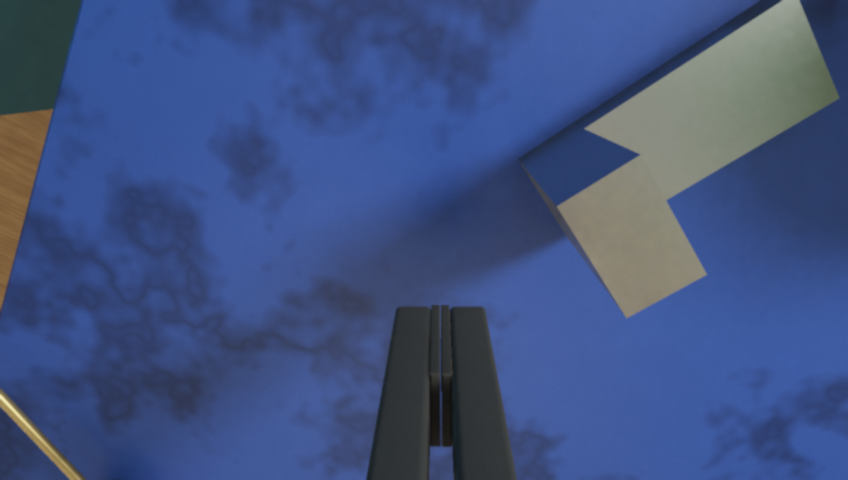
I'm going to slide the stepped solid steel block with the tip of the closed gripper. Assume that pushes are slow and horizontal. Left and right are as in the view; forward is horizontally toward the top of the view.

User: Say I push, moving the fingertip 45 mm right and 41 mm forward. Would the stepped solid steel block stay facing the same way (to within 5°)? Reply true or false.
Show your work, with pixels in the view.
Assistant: The push goes from (440, 335) to (619, 194).
In the view, it goes mostly right.
The center of mass is at (641, 163). Projected to the push's height, it's at (687, 185).
The push's line passes above the center of mass.
Pushing right, above the center of mass, turns it clockwise.
Answer: false

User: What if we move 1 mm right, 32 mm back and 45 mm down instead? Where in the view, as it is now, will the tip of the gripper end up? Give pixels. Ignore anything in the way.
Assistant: (442, 349)

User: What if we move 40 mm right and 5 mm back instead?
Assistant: (581, 353)

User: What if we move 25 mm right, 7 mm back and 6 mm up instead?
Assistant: (529, 370)

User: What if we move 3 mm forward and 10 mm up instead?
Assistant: (440, 345)

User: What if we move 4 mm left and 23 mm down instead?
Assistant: (428, 298)

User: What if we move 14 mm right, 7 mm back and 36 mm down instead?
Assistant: (480, 301)

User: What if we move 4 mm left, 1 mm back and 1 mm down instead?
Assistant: (425, 336)
